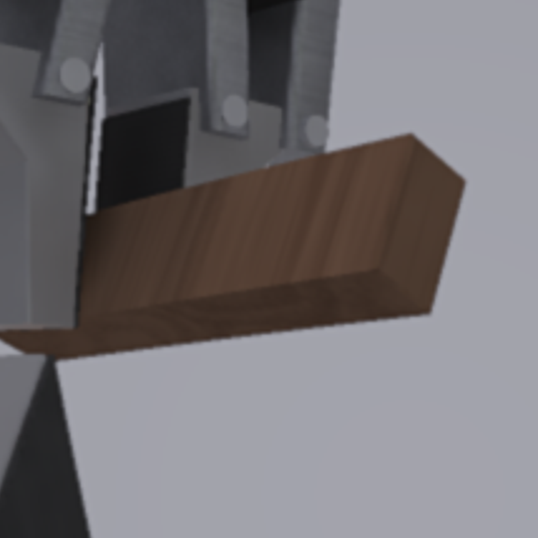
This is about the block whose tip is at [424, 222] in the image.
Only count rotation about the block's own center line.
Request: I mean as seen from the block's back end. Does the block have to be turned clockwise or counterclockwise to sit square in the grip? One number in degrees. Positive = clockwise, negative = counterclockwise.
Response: 21
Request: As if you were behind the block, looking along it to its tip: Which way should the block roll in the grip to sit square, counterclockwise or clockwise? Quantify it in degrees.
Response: clockwise, 21°
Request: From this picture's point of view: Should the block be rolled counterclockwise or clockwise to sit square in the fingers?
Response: counterclockwise
